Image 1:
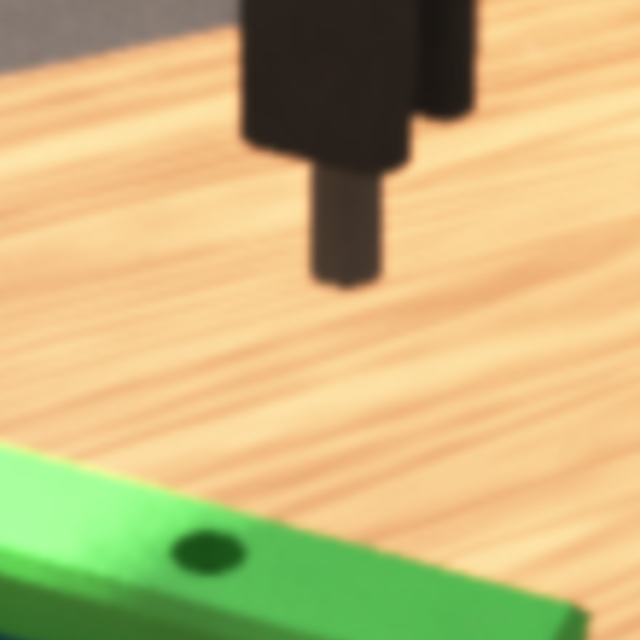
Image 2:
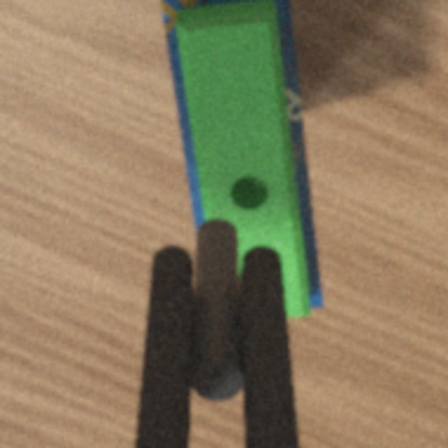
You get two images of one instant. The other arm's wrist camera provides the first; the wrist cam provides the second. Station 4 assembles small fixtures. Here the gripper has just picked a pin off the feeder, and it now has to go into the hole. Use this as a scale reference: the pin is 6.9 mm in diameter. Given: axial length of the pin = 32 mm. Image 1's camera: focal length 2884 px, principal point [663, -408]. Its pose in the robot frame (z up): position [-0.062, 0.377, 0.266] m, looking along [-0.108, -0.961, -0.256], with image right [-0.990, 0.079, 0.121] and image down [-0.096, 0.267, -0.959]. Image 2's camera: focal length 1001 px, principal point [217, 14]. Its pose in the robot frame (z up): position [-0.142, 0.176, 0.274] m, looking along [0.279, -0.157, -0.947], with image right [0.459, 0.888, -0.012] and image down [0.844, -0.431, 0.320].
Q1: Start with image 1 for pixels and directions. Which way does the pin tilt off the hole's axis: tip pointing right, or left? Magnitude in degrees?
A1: right, 5°

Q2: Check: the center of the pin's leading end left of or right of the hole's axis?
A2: right

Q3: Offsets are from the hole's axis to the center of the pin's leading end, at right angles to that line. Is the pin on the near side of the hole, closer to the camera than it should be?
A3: No

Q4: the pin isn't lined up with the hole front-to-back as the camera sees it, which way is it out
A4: back, away from the camera

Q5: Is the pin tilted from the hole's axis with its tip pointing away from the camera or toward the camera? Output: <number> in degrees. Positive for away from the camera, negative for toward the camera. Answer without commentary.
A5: -2
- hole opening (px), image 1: [208, 552]
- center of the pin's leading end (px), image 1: [346, 272]
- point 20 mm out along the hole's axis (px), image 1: [225, 363]
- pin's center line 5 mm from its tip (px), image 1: [346, 222]
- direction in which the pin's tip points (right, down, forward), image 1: [-0.04, 0.97, 0.24]
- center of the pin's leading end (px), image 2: [217, 235]
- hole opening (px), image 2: [249, 193]
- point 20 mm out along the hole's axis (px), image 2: [251, 250]
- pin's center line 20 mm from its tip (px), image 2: [217, 321]
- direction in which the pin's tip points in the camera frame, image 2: [0.00, -0.40, 0.92]
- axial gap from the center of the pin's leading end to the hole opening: 29 mm
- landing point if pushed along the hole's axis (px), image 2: [219, 152]
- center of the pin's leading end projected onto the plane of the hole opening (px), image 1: [317, 551]
